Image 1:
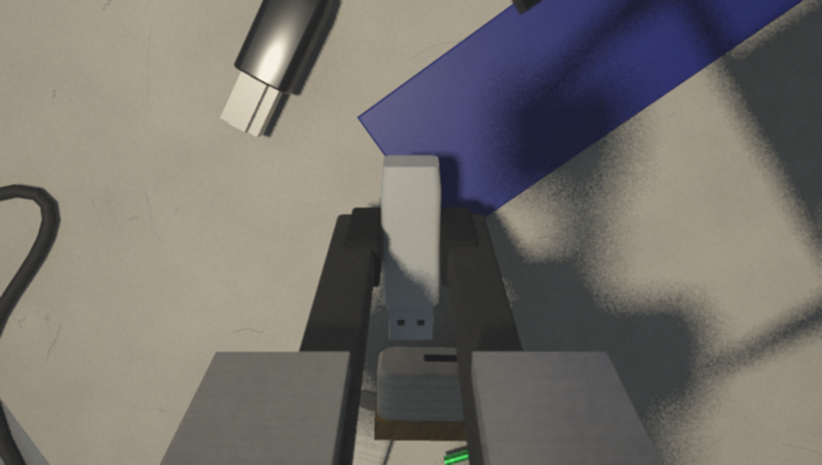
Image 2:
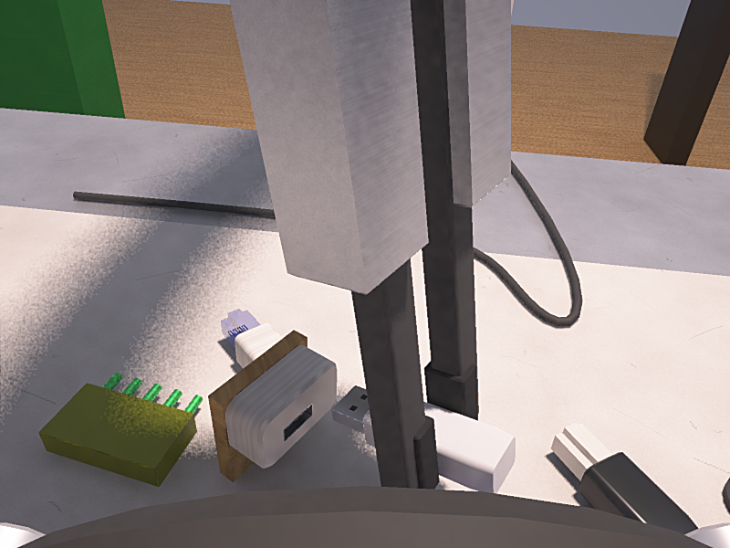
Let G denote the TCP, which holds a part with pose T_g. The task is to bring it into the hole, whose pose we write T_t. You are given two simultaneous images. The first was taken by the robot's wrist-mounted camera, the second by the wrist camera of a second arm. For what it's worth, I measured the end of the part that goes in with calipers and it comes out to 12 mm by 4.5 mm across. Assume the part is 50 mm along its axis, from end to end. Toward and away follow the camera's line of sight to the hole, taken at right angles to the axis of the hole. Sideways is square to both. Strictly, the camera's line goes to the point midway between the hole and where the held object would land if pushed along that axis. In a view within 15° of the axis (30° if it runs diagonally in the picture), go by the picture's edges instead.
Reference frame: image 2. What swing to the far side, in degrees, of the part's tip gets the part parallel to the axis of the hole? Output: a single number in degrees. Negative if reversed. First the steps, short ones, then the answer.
If it were straight, the part would be seen about 67° from end-on
It's seen about 58° from end-on
Its rear end leans 67 - 58 = 9° to the near side, so its tip points to the far side
Answer: -9
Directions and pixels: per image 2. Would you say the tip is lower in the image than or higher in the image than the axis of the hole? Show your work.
Tip at x=344, y=402, hole at x=298, y=422
Gap along the axis ≈ 9.0 mm
Pushed straight in, it lands at x=320, y=388
Its miss has a component of 40.2 px toward the top of the picture
Scale that way ≈ 3.46 px/mm
Offset = 40.2 / 3.46 = 11.6 mm
Answer: Higher
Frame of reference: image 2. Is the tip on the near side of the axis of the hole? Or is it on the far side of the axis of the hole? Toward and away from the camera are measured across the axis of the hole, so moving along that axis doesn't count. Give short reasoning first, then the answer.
Image 2: tip at x=344, y=402, hole at x=298, y=422
Image 1: tip at x=410, y=335, hole at x=445, y=358
Let g be the gap along the axis, d the offset away from image 2's camera, and s the offset downward in image 2
s ≈ -11.6 mm
In image 2 it looks 8.3 mm out along the axis: 0.9 g + 0.44 d + 0.02 s = 8.3
In image 1 it looks -9.8 mm across the axis (right is positive): -0.61 d + 0.79 s = -9.8
Solving: g = 9.0 mm, d = 1.0 mm
Answer: Far side
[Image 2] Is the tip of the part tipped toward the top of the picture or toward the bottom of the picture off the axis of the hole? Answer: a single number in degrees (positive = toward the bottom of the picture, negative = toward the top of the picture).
7
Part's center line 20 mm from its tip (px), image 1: x=410, y=271
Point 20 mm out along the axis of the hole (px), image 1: x=447, y=291
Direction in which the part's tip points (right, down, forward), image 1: [0.00, 0.92, 0.40]
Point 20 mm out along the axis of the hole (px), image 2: x=352, y=456
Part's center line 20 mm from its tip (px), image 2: x=401, y=425
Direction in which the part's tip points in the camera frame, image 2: [-0.81, -0.19, 0.55]
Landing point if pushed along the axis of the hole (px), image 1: x=410, y=366
